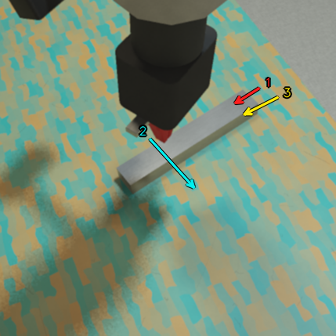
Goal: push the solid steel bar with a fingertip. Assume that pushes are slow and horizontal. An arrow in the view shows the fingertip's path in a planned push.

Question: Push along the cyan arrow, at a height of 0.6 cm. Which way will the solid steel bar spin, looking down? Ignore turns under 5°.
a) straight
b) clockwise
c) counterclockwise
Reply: c
